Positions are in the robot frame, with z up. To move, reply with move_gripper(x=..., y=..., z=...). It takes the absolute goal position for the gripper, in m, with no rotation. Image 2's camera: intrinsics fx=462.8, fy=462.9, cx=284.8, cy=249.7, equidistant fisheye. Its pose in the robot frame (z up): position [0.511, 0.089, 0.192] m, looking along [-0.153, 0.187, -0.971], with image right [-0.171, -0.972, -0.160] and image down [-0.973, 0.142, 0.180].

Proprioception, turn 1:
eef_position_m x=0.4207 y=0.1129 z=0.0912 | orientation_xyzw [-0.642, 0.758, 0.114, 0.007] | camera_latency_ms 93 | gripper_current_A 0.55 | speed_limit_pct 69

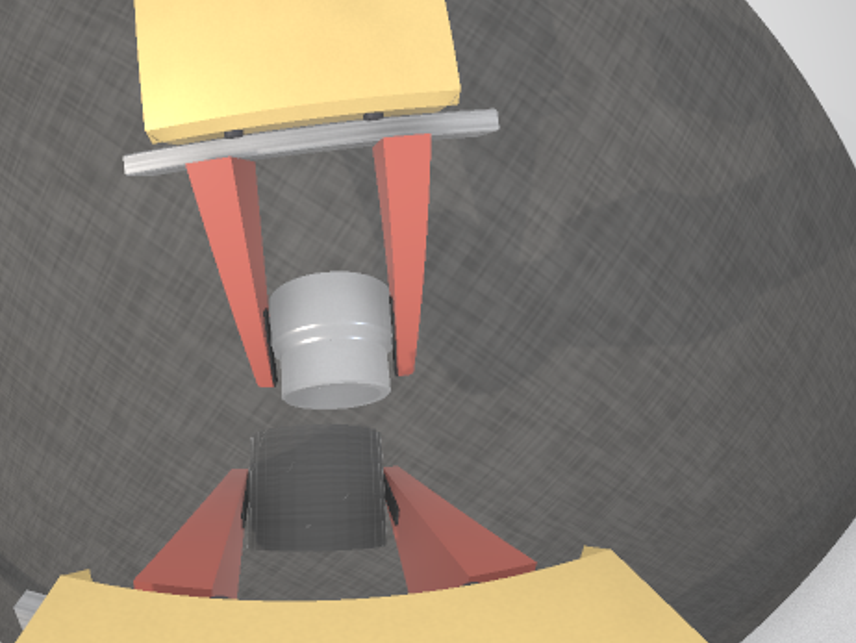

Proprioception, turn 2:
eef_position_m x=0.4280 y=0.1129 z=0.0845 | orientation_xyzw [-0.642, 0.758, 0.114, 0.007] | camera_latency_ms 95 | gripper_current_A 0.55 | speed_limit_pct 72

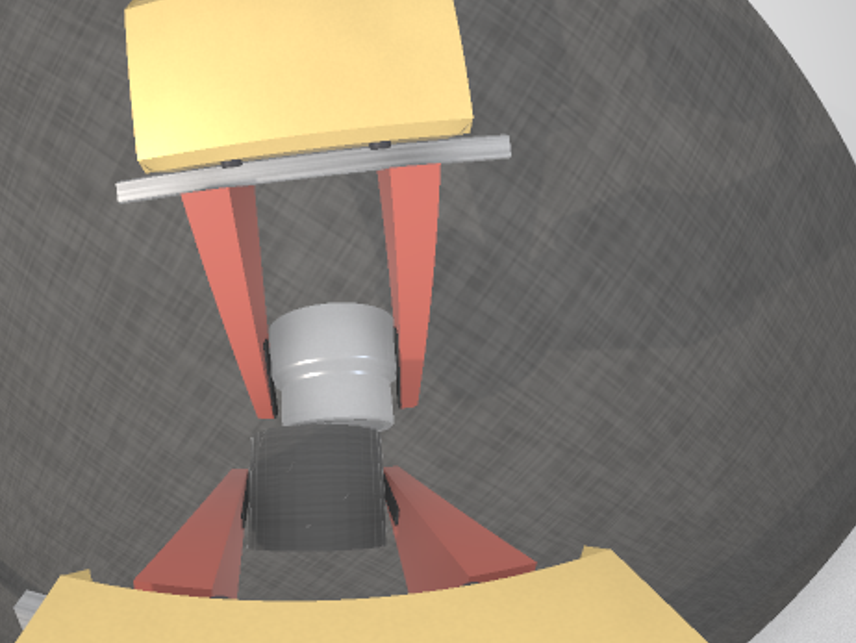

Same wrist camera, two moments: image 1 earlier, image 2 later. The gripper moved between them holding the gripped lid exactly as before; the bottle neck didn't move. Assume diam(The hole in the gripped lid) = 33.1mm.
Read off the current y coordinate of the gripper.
0.1129

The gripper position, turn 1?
x=0.4207 y=0.1129 z=0.0912
